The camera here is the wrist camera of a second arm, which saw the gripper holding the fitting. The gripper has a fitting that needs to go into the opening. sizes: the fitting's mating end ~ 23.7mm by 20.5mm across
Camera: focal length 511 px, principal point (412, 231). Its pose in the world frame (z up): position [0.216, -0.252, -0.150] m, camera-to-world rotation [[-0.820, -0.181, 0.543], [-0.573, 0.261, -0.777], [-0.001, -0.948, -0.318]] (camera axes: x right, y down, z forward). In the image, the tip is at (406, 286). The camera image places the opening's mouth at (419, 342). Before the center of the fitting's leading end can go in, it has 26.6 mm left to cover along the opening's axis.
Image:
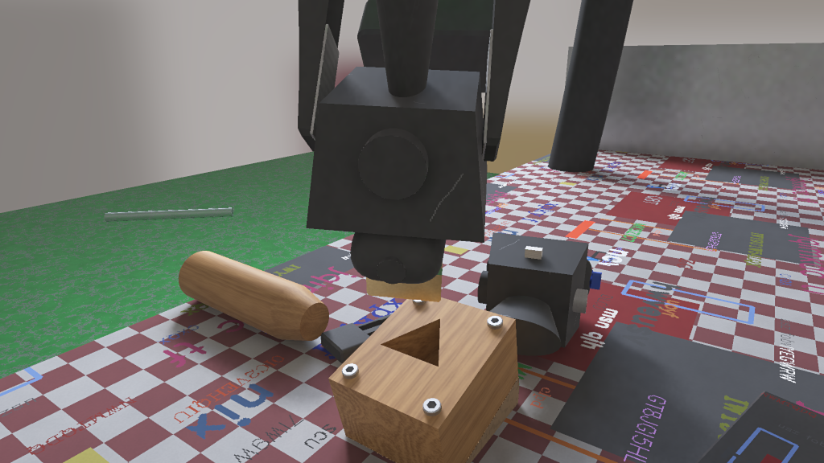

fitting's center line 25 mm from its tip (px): (407, 220)
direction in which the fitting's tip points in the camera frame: [-0.01, 0.86, 0.51]
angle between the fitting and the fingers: 43 deg
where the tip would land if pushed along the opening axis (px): (417, 346)
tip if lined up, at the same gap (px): (409, 282)
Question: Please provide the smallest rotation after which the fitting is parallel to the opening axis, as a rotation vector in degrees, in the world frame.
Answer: [-4, 7, -2]
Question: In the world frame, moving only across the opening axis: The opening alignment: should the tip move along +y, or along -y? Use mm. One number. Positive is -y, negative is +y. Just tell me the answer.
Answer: 2.3
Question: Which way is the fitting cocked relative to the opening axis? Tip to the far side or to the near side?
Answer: far side
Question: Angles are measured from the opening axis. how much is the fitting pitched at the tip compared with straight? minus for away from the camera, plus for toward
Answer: -2°
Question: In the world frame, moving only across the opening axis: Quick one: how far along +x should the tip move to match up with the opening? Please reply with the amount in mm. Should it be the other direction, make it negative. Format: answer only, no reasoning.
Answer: 0.6
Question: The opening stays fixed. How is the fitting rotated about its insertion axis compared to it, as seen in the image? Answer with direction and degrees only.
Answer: counterclockwise 26 degrees
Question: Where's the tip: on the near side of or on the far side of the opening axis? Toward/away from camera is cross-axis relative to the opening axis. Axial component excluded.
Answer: near side
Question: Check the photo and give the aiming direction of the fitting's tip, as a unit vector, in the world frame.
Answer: [0.13, -0.17, -0.98]
